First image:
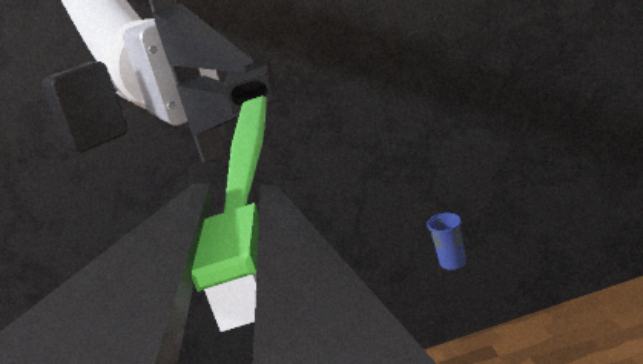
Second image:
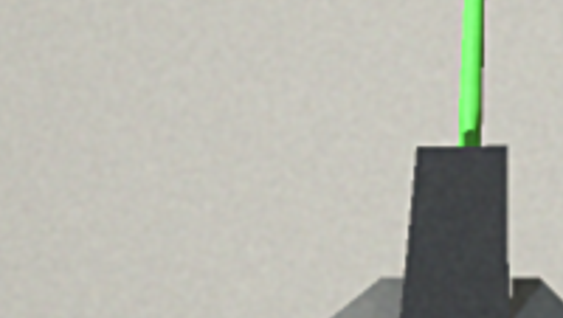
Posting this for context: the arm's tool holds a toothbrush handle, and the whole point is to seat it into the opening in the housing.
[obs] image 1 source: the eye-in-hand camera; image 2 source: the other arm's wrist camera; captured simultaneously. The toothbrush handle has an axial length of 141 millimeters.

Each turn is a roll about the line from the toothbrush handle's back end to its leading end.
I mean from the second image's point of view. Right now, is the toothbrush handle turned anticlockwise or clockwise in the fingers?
clockwise

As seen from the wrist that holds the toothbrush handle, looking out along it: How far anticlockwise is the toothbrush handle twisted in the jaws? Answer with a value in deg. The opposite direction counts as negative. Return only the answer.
21

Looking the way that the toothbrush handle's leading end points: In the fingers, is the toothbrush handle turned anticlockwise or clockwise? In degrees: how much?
21° anticlockwise

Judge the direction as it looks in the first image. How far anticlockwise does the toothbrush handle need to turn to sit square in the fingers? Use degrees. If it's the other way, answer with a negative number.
-21
